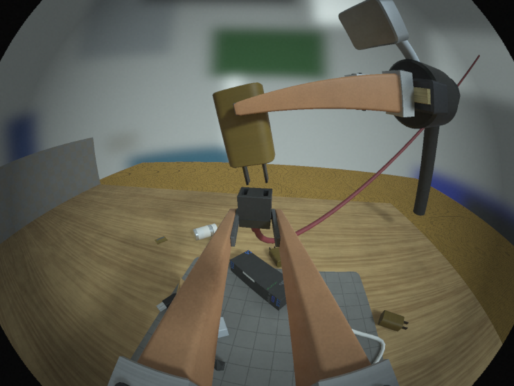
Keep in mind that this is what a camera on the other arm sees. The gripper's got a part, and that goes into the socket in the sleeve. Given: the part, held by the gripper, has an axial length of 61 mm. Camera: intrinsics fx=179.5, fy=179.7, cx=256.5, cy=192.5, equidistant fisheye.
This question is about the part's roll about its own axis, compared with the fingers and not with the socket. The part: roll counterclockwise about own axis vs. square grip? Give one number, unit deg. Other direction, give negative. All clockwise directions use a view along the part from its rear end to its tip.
-20
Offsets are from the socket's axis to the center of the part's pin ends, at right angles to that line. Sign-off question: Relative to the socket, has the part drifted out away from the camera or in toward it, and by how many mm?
Out away from the camera, 10.8 mm
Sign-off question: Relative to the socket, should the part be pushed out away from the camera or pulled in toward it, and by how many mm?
In toward the camera, 10.8 mm
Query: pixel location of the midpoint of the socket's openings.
[255, 192]
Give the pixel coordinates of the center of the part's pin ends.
[257, 182]
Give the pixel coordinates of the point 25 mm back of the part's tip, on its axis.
[249, 145]
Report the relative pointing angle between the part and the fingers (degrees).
88
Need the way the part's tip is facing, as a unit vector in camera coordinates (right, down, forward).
[0.19, 0.87, 0.46]
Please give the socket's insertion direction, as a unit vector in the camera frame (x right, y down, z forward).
[0.00, 0.88, 0.48]
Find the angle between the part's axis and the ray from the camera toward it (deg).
66
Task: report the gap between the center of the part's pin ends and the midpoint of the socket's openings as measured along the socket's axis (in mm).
1.4
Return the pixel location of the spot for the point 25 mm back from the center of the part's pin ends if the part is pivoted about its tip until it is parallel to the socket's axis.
[257, 145]
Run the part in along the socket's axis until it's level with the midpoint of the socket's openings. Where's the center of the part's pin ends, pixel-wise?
[257, 184]
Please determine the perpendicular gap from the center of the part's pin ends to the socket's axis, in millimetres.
11.0
